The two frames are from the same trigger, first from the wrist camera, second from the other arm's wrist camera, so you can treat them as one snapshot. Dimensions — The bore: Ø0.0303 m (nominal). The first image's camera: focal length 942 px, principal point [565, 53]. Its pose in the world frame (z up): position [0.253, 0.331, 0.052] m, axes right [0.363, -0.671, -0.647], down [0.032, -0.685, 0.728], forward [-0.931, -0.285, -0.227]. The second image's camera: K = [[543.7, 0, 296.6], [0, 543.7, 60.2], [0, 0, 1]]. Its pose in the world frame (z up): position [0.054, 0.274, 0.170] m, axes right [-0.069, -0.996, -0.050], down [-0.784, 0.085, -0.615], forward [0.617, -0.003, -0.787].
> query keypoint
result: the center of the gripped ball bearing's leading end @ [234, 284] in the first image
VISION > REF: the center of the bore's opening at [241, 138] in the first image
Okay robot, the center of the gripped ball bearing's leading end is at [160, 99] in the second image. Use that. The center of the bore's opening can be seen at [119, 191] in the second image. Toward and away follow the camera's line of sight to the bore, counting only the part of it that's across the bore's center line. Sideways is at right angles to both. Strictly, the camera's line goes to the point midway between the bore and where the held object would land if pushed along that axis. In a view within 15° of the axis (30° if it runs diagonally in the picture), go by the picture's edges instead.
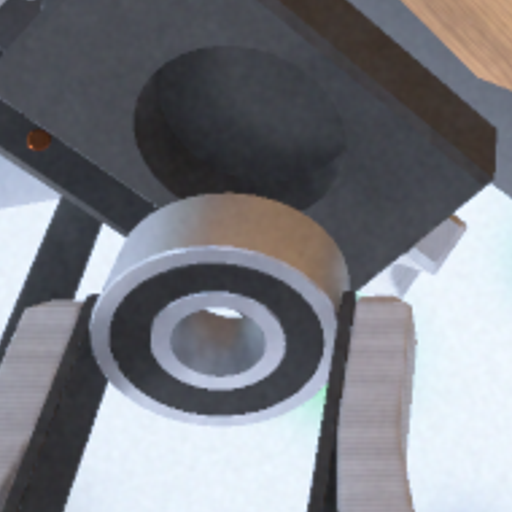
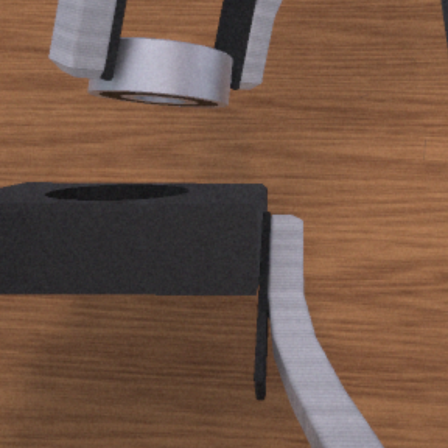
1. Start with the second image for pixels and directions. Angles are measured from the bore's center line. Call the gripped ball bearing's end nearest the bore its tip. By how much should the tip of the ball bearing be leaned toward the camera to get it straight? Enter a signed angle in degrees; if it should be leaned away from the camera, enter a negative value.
-2°
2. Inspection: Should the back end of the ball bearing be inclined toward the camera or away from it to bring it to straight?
The back end should be inclined 2° toward the camera.
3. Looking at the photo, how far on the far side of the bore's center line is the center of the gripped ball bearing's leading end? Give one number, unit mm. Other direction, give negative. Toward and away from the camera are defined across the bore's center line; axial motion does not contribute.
-7.1
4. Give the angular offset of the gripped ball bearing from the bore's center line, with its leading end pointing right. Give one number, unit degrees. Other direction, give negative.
-4
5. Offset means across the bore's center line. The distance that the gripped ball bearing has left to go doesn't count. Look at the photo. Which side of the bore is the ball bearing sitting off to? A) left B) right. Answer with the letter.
B
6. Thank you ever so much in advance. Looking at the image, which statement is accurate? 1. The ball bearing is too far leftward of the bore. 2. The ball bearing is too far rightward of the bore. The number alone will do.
2
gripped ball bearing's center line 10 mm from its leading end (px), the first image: [219, 340]
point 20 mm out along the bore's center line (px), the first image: [198, 223]
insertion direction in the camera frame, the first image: [-0.04, -0.46, 0.89]
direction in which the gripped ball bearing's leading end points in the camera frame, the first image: [-0.13, -0.47, 0.88]
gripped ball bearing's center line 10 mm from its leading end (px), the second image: [165, 54]
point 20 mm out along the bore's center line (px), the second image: [123, 100]
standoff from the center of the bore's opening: 20.0 mm
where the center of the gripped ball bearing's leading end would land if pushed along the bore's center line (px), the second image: [156, 194]
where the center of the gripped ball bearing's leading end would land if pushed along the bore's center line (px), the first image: [270, 194]
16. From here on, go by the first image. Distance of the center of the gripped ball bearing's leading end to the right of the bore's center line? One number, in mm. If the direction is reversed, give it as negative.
7.2
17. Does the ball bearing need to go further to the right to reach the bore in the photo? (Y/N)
N
